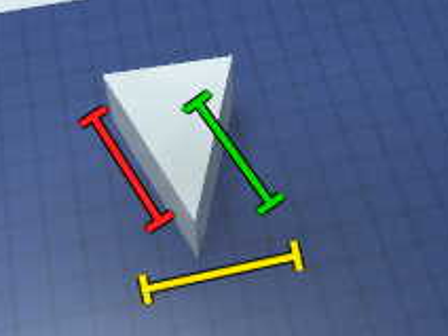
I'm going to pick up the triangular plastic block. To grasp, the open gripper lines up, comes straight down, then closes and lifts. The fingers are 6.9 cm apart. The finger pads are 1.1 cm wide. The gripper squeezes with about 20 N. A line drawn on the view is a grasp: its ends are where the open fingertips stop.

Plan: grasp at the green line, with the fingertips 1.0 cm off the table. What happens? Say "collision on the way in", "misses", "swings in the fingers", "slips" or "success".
collision on the way in
